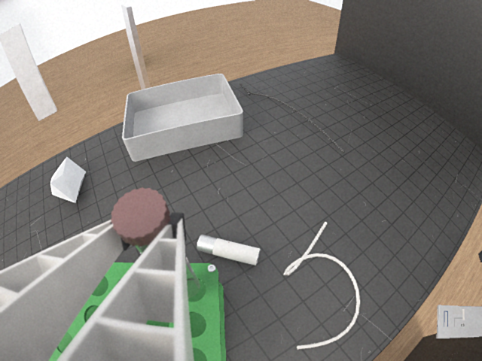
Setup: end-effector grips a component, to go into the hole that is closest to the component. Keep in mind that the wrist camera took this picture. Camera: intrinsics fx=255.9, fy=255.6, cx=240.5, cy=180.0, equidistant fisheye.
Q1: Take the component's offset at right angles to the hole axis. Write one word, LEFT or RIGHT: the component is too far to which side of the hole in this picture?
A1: LEFT
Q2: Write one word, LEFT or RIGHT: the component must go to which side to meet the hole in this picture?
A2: RIGHT
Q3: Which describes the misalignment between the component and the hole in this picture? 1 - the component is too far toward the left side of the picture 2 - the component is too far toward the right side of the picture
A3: 1
